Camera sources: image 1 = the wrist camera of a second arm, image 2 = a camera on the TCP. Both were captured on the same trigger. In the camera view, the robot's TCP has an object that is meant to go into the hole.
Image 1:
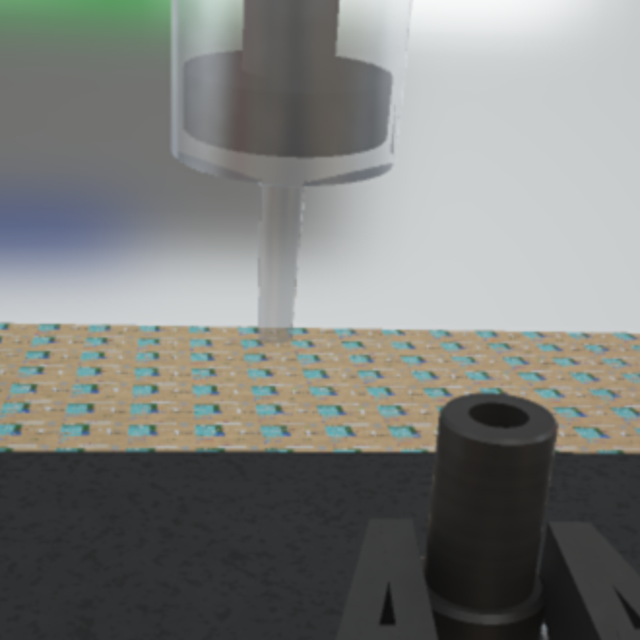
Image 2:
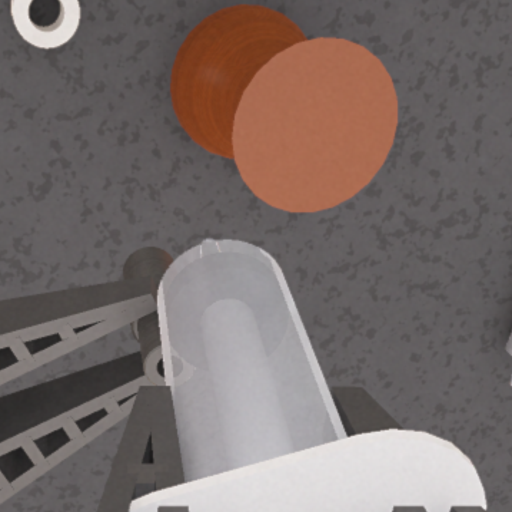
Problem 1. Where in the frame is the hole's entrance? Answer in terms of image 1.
[498, 415]
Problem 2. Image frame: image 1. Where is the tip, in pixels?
[274, 337]
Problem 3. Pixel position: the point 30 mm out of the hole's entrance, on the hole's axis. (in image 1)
[538, 103]
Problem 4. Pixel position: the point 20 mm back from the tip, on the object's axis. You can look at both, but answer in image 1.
[283, 164]
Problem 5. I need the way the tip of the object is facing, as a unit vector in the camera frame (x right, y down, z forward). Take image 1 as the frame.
[-0.05, 0.87, 0.49]
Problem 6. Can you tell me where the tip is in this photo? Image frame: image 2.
[209, 247]
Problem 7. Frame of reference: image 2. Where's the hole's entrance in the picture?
[169, 367]
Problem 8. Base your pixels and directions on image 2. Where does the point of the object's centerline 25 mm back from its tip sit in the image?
[224, 309]
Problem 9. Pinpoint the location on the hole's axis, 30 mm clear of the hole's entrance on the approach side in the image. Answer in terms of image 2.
[187, 449]
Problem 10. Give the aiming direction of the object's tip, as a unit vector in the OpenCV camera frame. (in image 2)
[-0.02, -0.54, 0.84]
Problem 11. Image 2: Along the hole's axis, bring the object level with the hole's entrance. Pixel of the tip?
[209, 246]
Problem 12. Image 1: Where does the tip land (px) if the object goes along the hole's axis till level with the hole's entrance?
[274, 339]
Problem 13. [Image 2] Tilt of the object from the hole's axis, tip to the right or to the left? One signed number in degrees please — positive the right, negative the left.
3
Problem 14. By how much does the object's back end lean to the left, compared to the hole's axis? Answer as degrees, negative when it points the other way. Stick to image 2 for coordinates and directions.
3
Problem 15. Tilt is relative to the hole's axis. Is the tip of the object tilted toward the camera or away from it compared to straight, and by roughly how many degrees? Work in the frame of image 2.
Toward the camera, 2°
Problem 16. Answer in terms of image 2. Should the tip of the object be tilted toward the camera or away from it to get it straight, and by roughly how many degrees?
Away from the camera, 2°
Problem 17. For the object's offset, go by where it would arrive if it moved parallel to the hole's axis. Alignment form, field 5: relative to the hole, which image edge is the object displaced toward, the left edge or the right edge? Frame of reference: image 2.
Right edge
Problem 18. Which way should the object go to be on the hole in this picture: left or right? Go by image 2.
left
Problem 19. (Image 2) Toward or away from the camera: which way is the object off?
Toward the camera
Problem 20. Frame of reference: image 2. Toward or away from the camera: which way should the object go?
Away from the camera
